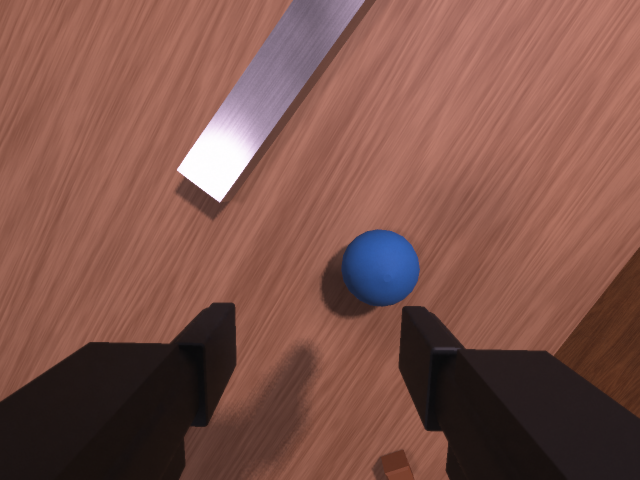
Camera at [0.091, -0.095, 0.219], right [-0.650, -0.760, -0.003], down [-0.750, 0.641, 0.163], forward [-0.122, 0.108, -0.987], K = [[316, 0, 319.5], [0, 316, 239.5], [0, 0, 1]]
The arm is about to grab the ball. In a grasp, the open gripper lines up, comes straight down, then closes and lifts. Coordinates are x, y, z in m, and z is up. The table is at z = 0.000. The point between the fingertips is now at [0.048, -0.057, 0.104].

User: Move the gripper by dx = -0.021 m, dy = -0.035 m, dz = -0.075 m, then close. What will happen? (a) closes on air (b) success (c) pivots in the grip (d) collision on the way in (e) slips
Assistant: b
